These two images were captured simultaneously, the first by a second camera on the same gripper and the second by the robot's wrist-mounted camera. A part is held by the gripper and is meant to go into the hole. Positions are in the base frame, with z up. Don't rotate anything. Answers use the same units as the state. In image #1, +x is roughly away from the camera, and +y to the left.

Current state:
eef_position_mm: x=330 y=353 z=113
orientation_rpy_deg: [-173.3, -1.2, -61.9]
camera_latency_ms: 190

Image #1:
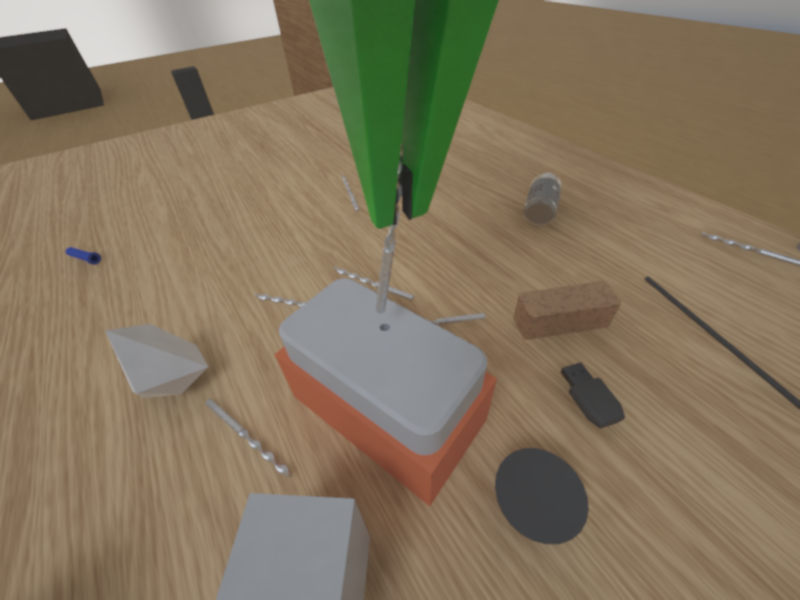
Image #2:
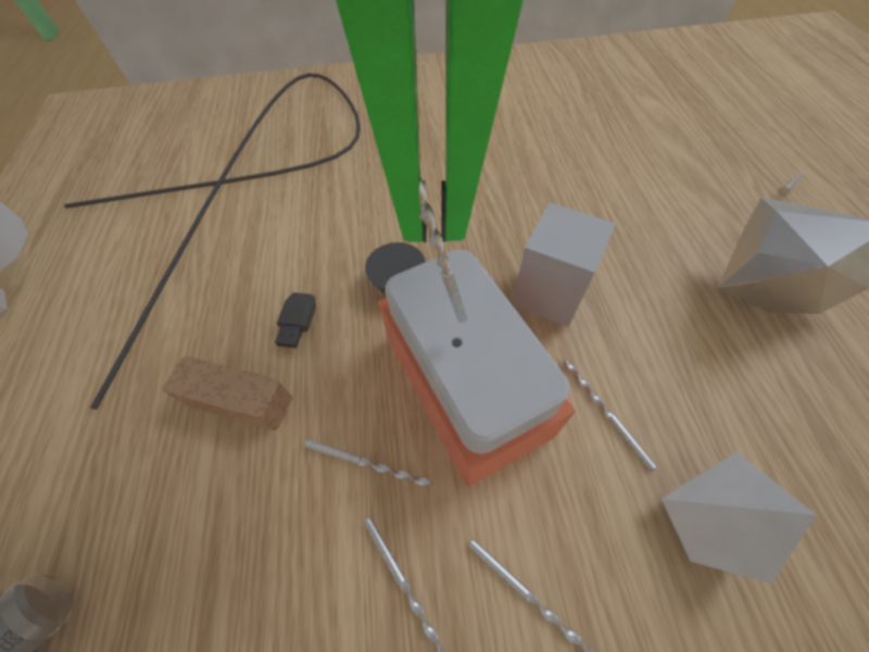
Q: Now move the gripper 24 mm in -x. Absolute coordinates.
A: x=306 y=353 z=113
